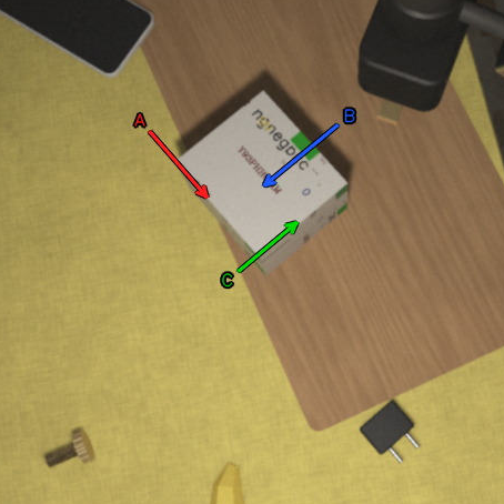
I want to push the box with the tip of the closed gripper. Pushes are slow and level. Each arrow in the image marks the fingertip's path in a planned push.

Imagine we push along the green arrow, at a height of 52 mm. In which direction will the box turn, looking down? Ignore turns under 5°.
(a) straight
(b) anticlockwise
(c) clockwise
b
